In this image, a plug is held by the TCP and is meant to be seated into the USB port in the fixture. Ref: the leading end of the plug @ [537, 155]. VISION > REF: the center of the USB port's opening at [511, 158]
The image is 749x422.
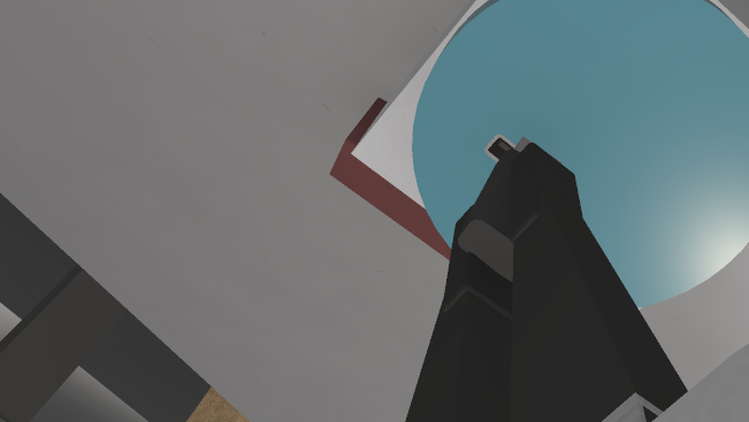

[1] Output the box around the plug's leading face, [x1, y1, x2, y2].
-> [513, 135, 562, 174]

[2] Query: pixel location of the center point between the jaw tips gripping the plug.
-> [514, 200]

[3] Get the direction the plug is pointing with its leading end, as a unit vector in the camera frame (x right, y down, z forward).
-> [0.21, -0.41, 0.89]

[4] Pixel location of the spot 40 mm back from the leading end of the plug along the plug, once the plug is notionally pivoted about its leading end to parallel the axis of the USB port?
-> [530, 237]

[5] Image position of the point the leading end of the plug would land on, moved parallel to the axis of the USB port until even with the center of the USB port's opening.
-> [538, 151]

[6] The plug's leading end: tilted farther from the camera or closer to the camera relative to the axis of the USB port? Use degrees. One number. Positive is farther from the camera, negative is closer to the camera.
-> -2

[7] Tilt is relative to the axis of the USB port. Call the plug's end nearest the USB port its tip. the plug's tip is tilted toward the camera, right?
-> yes

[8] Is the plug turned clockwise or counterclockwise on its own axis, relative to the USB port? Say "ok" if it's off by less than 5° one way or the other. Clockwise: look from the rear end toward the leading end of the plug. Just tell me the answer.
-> counterclockwise

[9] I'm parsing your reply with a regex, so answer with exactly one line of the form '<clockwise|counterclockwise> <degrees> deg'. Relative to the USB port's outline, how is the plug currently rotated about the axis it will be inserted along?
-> counterclockwise 7 deg

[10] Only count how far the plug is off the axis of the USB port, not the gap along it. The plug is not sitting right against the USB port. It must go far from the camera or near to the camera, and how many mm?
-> Far from the camera, by 2.9 mm.

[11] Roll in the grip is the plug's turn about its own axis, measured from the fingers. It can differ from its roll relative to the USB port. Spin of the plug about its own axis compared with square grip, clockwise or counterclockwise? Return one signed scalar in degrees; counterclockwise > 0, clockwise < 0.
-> +6

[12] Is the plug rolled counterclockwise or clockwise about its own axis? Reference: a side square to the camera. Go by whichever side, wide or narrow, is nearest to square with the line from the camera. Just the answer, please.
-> clockwise

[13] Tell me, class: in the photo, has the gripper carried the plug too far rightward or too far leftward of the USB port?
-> It has carried it too far rightward.

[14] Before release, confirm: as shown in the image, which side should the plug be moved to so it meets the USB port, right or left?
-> Left

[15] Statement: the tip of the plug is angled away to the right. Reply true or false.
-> true
